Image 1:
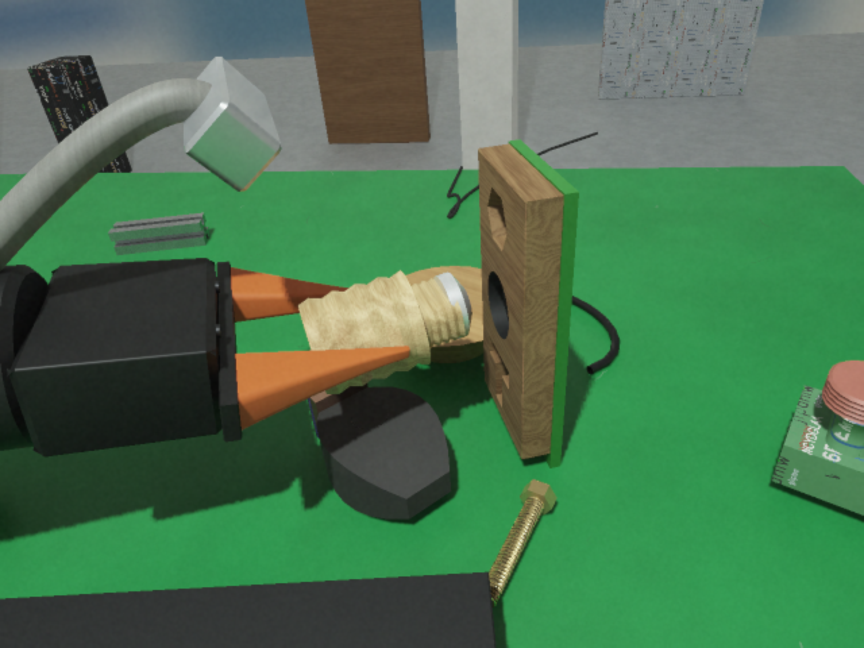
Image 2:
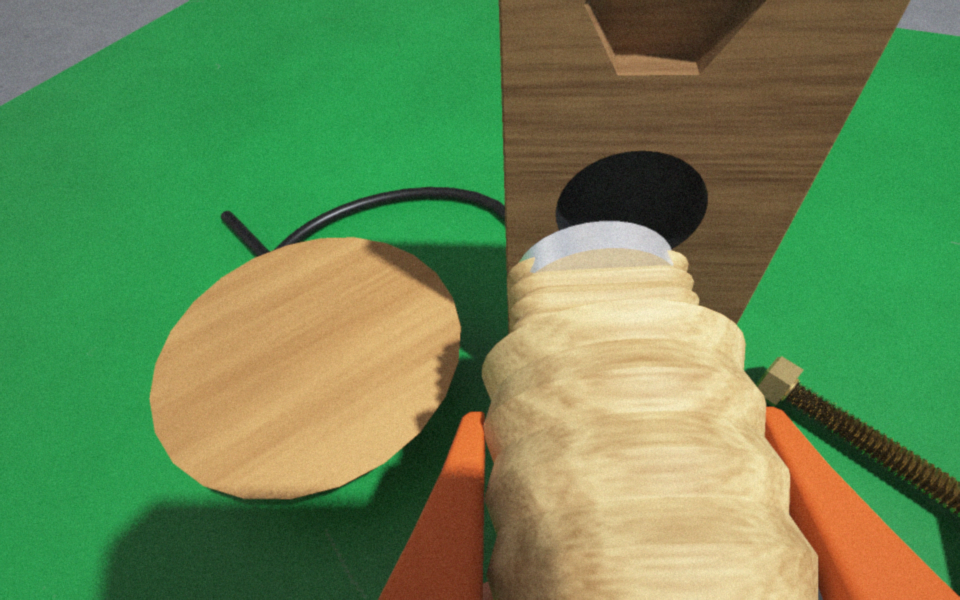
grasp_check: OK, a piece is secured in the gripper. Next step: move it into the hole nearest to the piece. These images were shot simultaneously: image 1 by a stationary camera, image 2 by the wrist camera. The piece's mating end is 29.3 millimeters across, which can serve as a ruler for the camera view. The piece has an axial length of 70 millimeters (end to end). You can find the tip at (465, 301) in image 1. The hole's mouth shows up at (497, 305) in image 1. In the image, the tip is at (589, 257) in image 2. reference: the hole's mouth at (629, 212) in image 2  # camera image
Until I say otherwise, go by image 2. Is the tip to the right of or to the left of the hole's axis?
Left

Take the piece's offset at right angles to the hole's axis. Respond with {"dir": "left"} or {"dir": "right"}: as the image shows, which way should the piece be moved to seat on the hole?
{"dir": "right"}

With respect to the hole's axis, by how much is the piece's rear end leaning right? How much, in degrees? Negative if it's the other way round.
+5

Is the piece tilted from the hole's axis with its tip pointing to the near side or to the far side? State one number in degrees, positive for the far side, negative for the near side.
-6

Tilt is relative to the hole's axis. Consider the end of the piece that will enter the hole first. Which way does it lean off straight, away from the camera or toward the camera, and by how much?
Toward the camera, 6°
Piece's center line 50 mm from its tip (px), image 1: (357, 335)
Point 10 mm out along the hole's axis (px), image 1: (475, 309)
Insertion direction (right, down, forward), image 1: [0.97, -0.18, 0.14]
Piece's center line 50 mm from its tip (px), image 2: (636, 535)
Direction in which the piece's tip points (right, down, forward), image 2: [-0.02, -0.83, 0.56]
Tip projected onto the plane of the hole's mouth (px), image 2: (587, 213)
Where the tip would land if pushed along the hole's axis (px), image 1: (492, 296)
